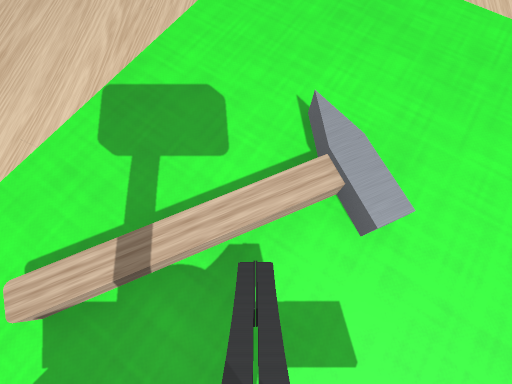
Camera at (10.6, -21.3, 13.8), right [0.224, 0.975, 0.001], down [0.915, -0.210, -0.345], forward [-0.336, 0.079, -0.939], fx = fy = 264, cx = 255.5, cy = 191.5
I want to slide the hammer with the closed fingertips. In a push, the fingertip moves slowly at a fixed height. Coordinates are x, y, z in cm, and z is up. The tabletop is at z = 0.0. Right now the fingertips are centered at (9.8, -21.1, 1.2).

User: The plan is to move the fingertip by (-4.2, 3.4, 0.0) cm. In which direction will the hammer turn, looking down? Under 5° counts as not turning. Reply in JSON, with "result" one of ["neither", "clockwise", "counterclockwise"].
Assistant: {"result": "clockwise"}
